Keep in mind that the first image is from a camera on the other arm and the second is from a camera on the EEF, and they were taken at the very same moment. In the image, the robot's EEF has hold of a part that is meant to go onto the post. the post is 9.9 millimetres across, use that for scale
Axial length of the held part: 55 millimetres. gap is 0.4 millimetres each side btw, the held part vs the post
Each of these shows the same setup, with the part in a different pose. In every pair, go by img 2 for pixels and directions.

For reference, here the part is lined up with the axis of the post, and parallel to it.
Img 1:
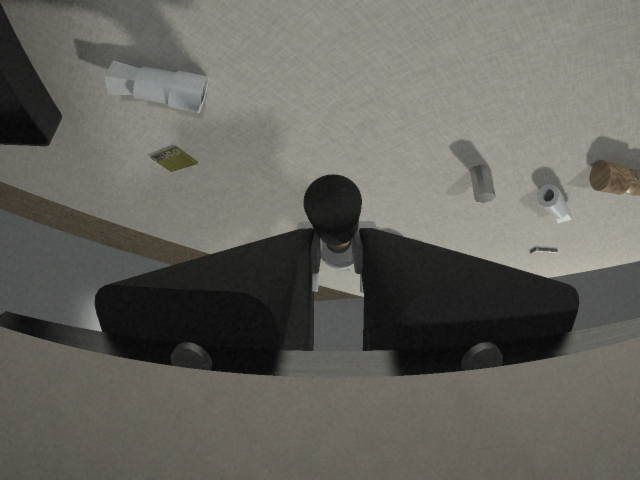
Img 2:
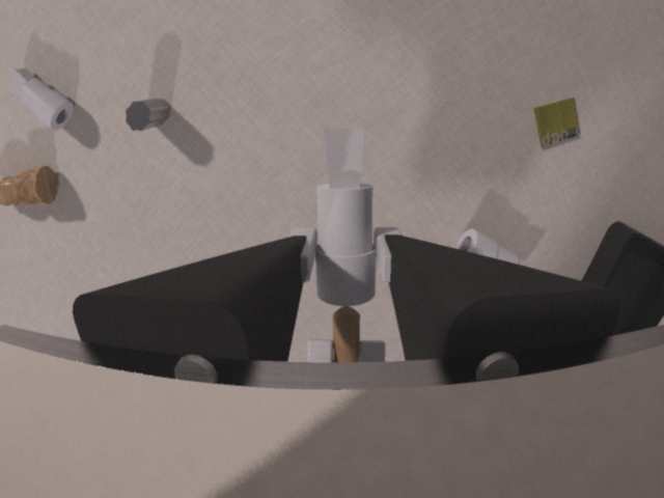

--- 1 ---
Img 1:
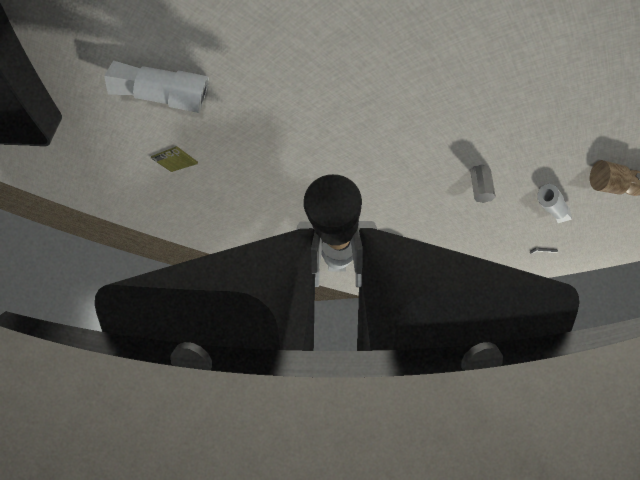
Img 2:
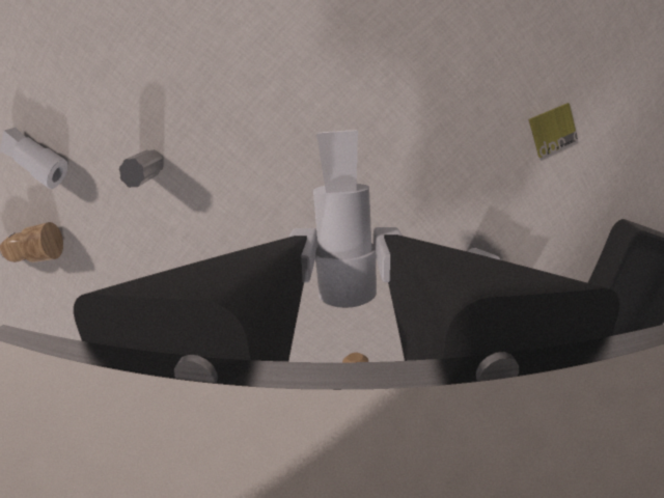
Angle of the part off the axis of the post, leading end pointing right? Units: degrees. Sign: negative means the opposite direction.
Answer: -3
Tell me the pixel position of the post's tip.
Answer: (354, 356)
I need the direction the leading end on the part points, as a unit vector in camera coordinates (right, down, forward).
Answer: [0.07, 0.94, 0.35]

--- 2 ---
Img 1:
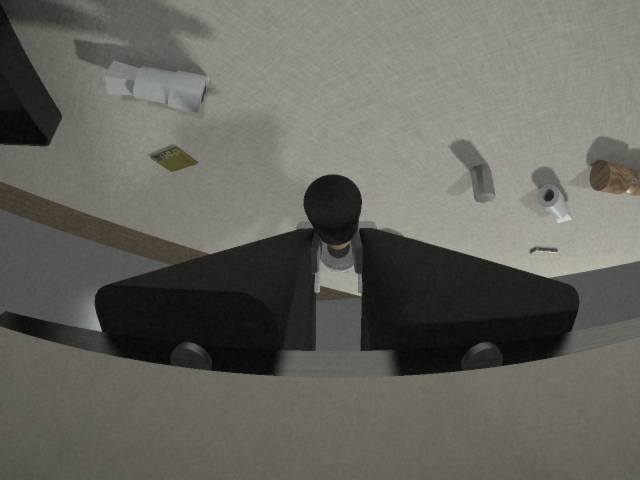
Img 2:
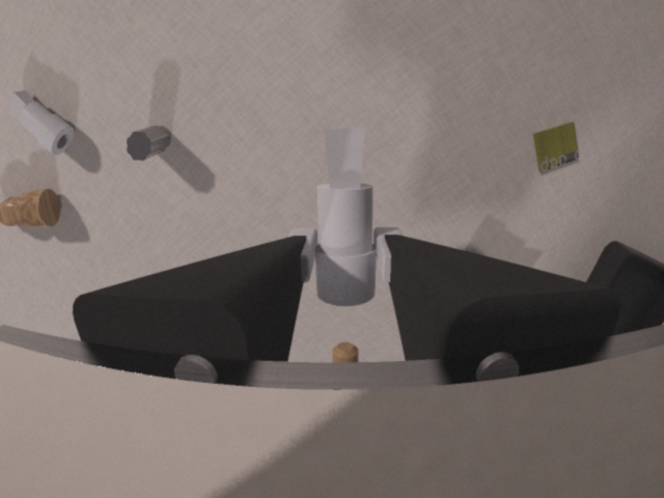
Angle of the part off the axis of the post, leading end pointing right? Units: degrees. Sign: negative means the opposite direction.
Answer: 0
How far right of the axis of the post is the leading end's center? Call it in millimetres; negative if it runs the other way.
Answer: 0.4
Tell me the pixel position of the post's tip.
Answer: (345, 346)
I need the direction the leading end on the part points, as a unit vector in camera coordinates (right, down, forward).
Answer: [0.02, 0.95, 0.30]
